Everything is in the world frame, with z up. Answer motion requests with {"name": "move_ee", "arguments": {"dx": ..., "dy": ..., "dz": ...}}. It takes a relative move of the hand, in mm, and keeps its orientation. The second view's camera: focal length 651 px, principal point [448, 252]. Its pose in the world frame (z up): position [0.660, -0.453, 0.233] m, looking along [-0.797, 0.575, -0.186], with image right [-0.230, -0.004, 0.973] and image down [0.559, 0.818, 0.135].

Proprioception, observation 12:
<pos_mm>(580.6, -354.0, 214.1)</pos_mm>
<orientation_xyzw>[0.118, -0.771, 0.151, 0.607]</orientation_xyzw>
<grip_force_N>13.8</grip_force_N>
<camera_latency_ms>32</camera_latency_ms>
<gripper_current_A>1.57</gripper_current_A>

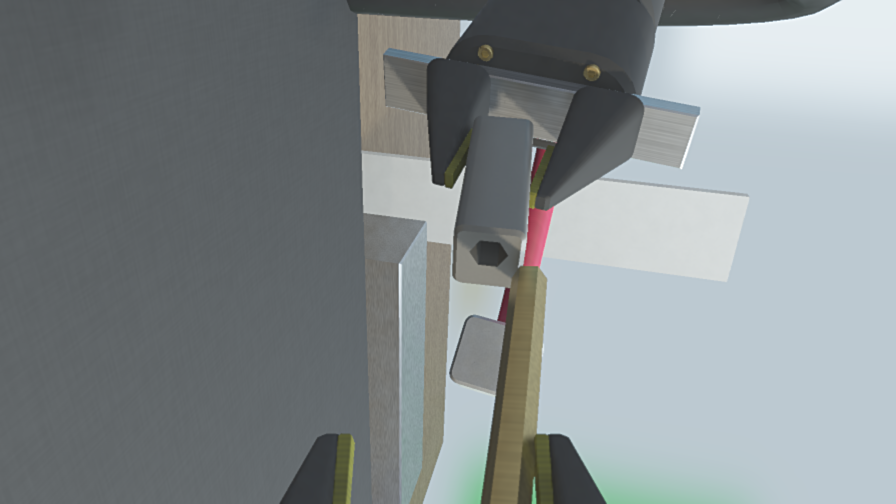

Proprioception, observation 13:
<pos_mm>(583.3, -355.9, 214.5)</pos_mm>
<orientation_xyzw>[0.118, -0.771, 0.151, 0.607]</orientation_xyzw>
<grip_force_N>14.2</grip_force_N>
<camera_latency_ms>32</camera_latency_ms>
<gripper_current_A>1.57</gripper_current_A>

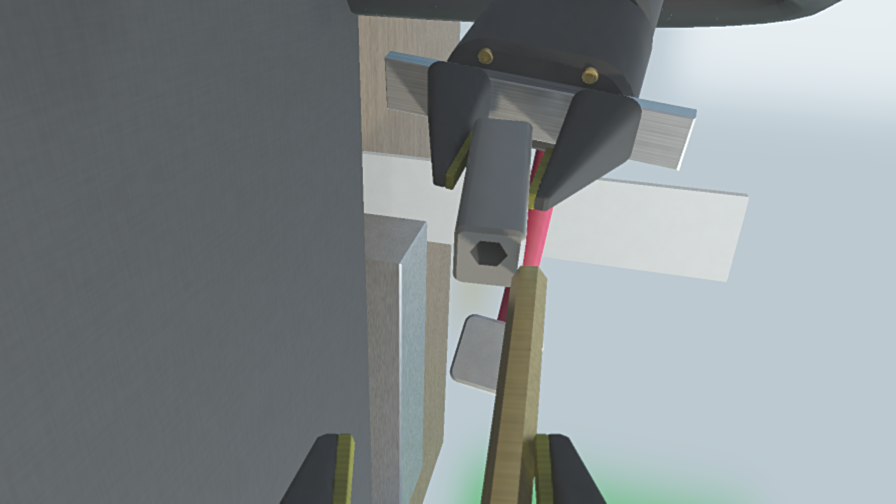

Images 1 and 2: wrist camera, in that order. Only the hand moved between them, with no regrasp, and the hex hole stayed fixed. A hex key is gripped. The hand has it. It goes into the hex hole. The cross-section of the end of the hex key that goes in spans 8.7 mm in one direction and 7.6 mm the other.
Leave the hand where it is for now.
{"name": "move_ee", "arguments": {"dx": 0.0, "dy": 0.0, "dz": 0.0}}
